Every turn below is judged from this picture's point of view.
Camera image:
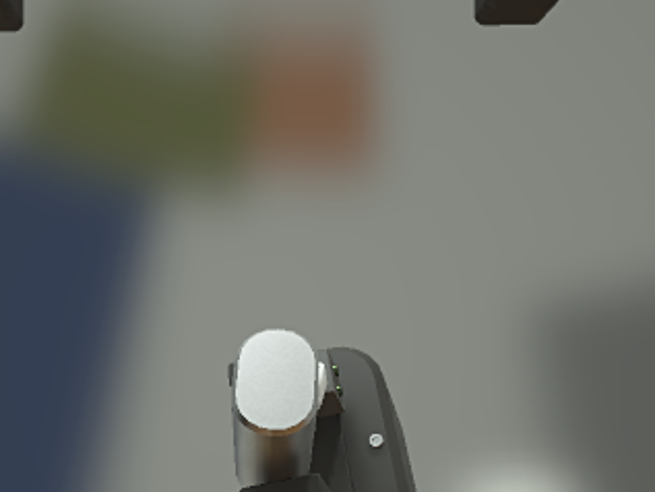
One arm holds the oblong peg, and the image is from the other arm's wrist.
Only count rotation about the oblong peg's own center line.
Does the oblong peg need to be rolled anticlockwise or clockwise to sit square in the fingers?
anticlockwise
